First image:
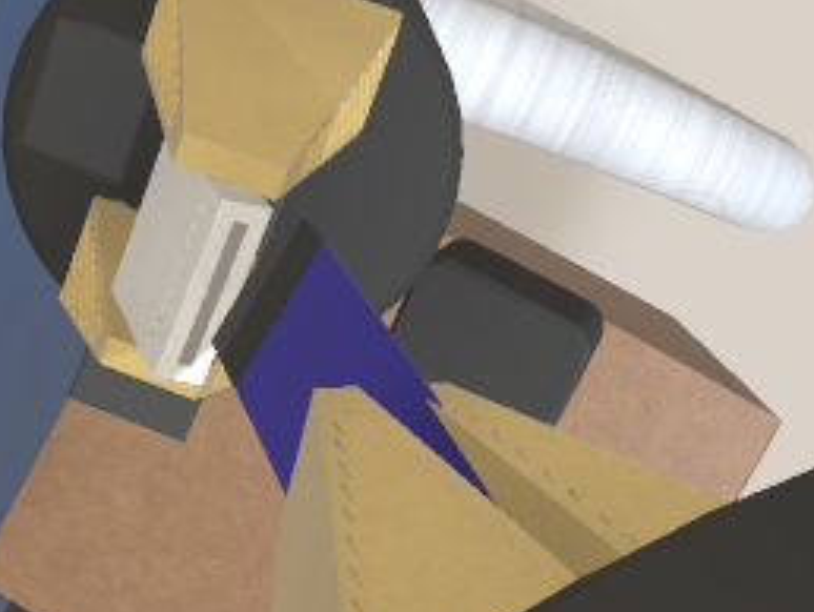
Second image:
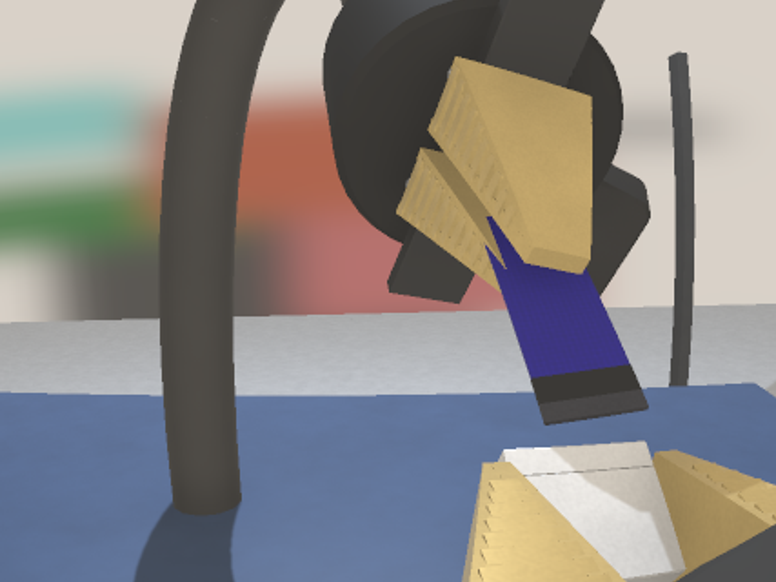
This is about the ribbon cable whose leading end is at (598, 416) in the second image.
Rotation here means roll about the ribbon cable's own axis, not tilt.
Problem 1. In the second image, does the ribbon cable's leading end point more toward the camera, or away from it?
toward

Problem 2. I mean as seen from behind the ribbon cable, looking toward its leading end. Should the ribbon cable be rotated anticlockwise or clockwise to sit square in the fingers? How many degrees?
anticlockwise, 20.5°

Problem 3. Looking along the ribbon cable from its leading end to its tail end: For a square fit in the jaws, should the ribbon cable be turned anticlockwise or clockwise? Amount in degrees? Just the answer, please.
clockwise, 20.5°
